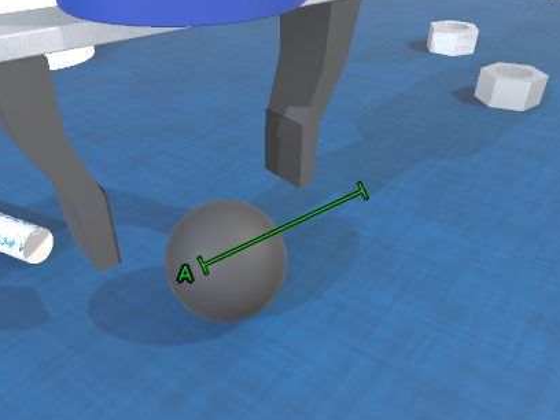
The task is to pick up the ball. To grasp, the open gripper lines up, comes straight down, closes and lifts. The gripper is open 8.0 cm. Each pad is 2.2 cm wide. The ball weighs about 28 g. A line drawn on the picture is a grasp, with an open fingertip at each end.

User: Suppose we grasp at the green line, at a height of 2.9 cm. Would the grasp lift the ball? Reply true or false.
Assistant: false
